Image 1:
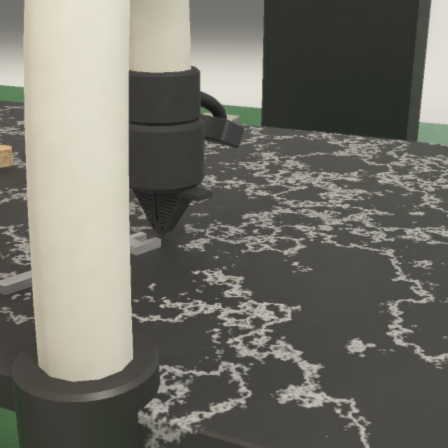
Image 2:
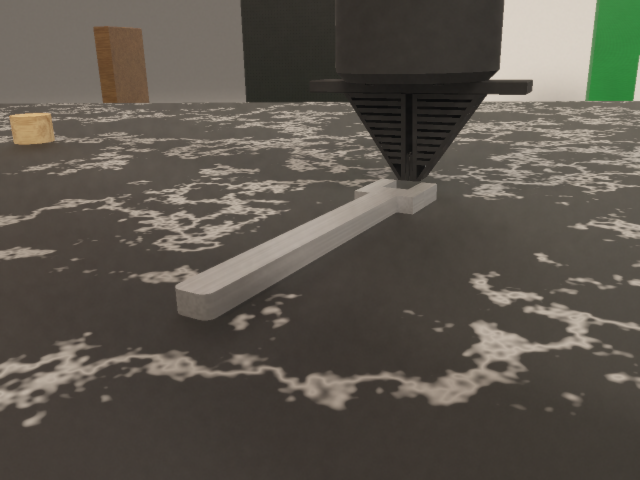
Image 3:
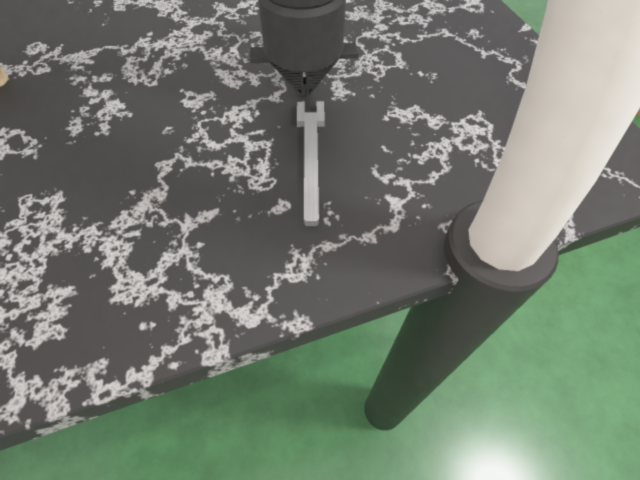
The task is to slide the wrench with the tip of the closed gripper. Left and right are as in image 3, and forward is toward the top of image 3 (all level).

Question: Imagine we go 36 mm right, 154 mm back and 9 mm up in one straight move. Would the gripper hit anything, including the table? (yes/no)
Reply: yes
